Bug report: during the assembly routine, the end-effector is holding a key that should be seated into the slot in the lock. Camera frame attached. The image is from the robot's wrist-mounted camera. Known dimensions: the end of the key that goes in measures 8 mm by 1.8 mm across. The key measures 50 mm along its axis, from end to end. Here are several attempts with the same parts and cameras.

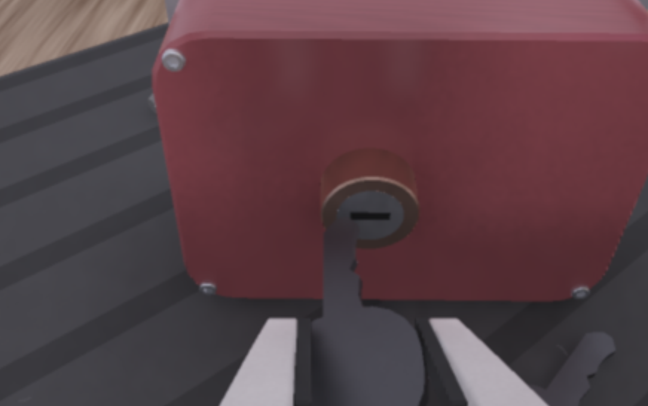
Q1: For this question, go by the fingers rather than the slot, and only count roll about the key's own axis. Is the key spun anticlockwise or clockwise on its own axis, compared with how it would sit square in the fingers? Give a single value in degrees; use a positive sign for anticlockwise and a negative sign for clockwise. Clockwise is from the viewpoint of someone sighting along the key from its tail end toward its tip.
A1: 21
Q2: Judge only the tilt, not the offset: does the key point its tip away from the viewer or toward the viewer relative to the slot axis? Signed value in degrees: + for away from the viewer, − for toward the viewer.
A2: 0
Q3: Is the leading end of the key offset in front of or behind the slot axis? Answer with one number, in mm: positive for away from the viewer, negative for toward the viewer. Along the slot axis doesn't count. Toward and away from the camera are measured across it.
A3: -1
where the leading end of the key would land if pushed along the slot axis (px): (342, 215)

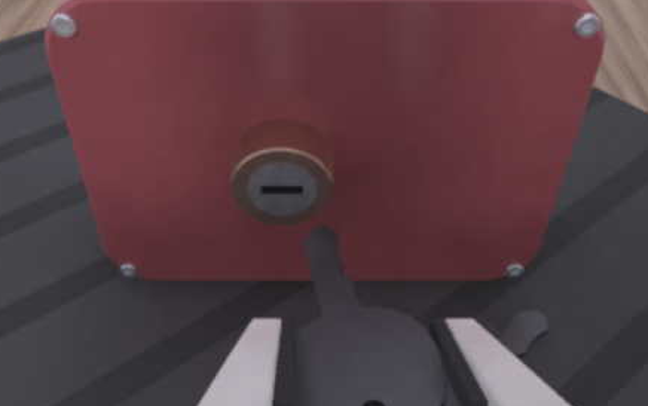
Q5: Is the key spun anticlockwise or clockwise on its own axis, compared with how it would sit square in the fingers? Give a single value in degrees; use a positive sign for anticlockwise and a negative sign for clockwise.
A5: 7
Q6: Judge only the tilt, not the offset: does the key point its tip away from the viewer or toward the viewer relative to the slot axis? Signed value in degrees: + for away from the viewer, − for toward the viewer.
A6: 5
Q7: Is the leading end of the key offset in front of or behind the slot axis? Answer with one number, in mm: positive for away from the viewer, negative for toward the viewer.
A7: 10
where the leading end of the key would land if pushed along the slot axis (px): (319, 226)

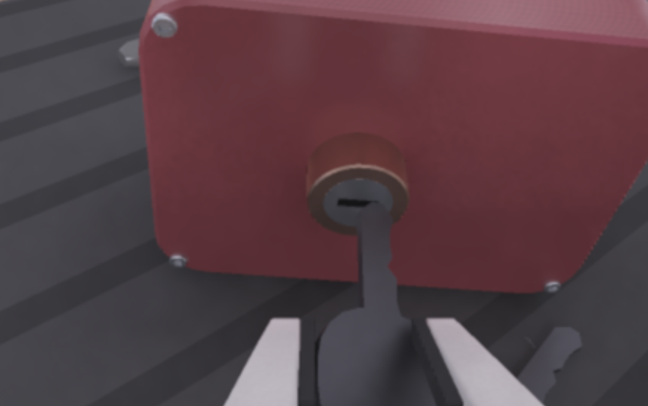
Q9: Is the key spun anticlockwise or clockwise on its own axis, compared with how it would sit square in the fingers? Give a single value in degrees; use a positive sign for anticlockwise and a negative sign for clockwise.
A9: -24
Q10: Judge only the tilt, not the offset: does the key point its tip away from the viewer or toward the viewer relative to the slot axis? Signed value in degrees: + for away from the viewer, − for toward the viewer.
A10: -6
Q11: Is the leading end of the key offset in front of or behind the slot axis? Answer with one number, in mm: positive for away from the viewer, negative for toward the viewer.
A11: 1
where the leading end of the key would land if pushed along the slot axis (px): (375, 204)

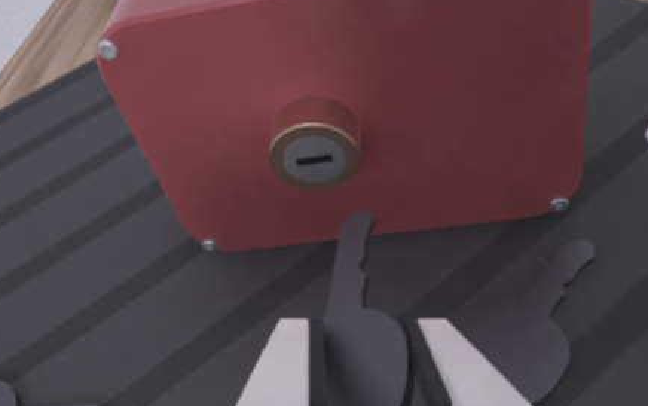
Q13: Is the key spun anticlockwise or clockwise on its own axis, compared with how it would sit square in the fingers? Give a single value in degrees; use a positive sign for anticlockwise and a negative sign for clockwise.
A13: 31
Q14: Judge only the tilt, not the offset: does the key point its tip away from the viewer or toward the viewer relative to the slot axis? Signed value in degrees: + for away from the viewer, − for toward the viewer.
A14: -2
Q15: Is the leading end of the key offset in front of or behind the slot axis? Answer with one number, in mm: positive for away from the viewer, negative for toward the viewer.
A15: -1
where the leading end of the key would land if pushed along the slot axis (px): (361, 156)

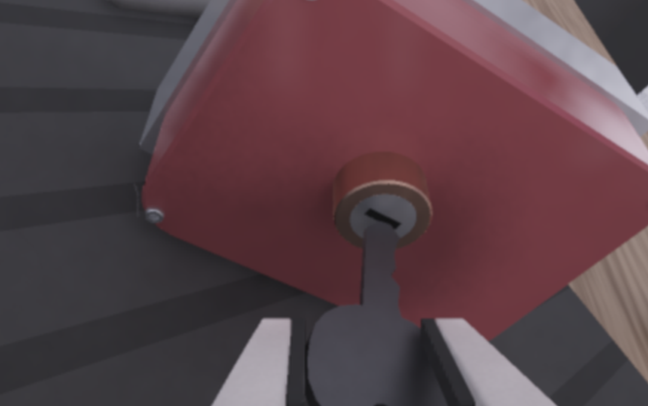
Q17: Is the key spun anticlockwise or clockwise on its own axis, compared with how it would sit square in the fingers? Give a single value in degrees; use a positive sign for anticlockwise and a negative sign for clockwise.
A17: -19
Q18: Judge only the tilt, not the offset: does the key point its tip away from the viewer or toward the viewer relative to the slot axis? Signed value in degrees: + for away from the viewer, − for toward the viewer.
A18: 4
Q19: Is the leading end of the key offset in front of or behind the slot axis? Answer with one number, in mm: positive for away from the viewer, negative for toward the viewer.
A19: 0
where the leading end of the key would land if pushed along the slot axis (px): (382, 218)

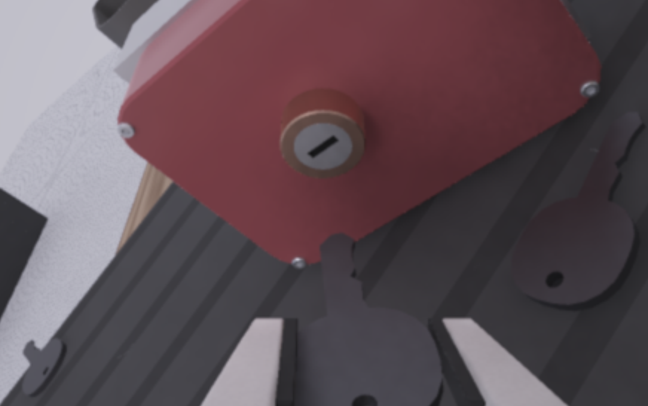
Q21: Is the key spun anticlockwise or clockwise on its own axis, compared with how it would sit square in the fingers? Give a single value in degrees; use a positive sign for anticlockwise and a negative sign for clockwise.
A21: 11
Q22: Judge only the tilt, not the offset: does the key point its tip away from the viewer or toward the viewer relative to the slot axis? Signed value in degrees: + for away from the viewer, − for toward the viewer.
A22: 10
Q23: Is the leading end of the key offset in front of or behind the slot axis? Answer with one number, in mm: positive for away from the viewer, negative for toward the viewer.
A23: 3
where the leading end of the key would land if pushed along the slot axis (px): (334, 155)

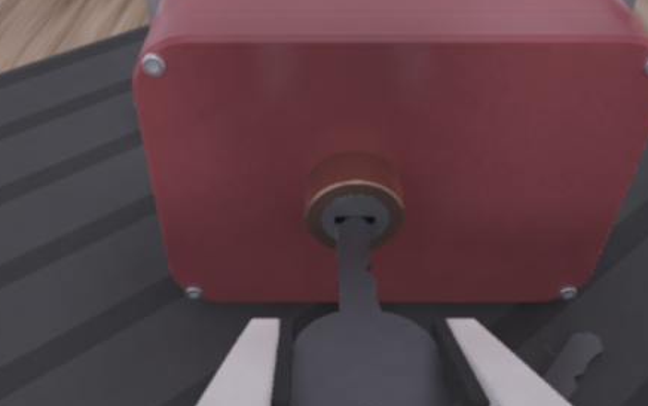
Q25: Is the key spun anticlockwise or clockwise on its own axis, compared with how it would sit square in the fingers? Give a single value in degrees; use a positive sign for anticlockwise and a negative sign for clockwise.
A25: 0
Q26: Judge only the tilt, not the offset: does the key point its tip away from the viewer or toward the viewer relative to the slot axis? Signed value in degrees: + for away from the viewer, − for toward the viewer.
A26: 0
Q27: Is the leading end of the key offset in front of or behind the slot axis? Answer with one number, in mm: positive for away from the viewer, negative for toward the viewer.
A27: 0
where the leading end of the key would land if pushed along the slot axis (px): (354, 219)

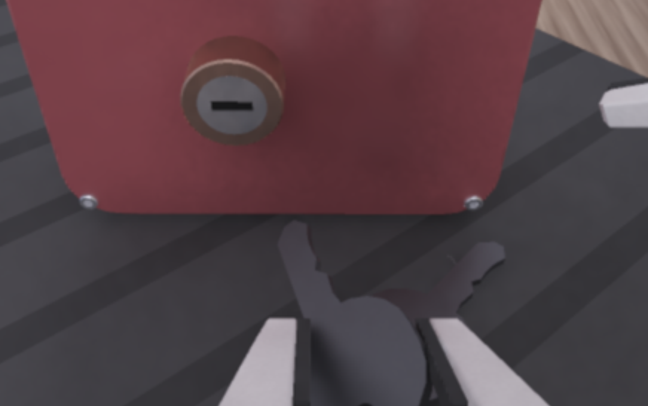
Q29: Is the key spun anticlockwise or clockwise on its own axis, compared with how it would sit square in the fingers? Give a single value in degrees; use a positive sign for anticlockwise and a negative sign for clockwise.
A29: 32
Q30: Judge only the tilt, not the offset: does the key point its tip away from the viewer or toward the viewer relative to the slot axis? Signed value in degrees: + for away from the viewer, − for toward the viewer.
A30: 3
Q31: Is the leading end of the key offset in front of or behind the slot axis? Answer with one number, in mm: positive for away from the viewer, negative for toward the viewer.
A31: 20
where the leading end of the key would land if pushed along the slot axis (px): (293, 186)
